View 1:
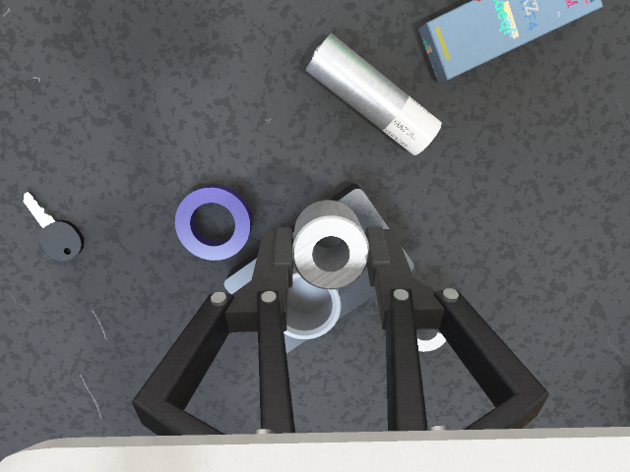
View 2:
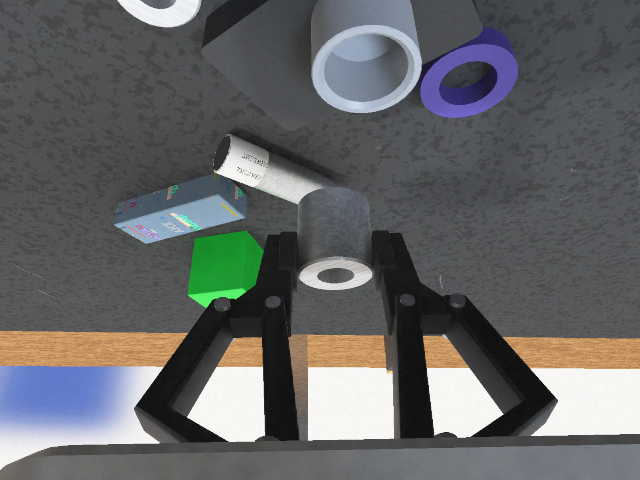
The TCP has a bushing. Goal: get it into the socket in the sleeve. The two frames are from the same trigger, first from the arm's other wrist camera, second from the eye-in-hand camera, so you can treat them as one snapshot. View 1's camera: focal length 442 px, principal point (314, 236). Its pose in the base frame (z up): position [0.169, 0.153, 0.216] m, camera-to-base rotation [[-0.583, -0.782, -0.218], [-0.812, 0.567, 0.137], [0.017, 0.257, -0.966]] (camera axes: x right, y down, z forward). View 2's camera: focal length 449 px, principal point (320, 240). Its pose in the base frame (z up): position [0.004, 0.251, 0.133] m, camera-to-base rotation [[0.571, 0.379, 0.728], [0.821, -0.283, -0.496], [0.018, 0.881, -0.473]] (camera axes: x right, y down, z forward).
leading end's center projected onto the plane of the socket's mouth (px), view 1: (325, 219)

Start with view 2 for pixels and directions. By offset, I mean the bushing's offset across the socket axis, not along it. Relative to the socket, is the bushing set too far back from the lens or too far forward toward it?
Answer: Too far back from the lens, 41.9 mm.

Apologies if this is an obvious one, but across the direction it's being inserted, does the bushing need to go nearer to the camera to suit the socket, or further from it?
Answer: nearer
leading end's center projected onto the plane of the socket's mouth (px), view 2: (331, 159)
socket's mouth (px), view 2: (366, 74)
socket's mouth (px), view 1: (304, 306)
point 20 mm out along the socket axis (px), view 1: (304, 325)

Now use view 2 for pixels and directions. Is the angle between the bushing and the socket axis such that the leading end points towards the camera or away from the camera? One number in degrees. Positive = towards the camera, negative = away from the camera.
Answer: -1
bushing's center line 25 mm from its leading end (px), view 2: (335, 266)
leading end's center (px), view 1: (327, 232)
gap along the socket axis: 23.4 mm
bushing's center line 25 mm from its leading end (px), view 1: (330, 251)

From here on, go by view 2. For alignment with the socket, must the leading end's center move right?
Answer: yes

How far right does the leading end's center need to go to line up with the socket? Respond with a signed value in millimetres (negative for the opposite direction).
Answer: 14.4
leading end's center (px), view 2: (333, 207)
